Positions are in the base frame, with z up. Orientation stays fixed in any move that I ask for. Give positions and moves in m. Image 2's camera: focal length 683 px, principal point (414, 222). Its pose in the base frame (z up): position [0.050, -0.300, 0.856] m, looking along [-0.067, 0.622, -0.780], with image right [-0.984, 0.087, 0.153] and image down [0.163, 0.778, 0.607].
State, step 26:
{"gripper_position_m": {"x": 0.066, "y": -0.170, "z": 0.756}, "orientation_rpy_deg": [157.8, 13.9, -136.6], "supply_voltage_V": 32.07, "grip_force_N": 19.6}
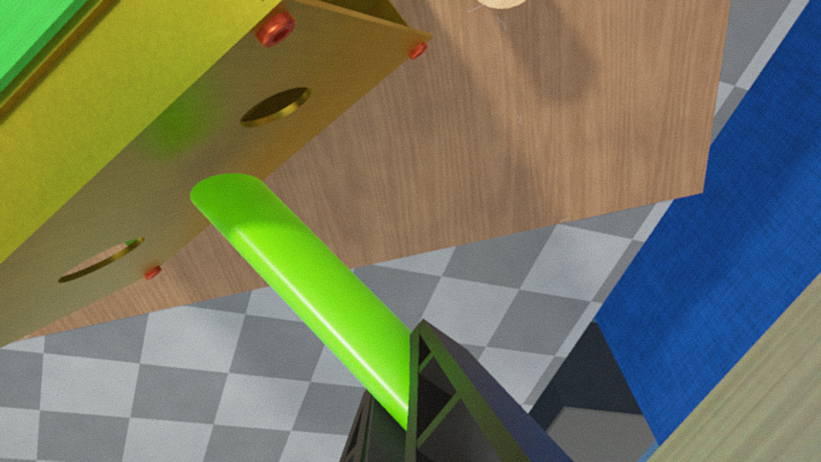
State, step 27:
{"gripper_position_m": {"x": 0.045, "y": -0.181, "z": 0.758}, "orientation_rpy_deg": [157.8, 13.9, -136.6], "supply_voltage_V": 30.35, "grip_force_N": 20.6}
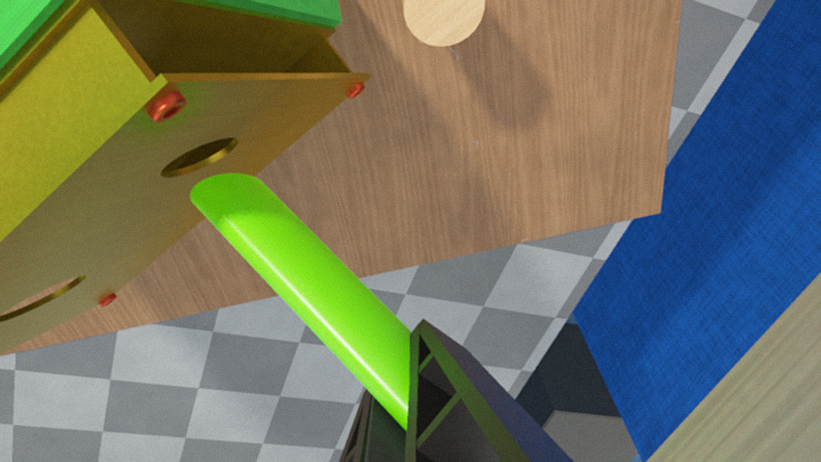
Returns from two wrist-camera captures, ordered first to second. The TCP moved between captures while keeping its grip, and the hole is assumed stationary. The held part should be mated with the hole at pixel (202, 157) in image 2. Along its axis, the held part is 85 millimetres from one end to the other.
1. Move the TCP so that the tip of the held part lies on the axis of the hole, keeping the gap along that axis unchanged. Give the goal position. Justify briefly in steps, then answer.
Now at {"x": 0.045, "y": -0.181, "z": 0.758}
Move by {"x": 0.000, "y": 0.001, "z": -0.001}
x: 0.045 + 0.000 = 0.045
y: -0.181 + 0.001 = -0.180
z: 0.758 - 0.001 = 0.757
So: {"x": 0.045, "y": -0.180, "z": 0.757}
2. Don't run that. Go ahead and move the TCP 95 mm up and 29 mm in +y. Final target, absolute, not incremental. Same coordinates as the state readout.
{"x": 0.045, "y": -0.152, "z": 0.853}
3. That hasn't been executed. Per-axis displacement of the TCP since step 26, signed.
{"x": -0.021, "y": -0.011, "z": 0.002}
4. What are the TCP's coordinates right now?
{"x": 0.045, "y": -0.181, "z": 0.758}
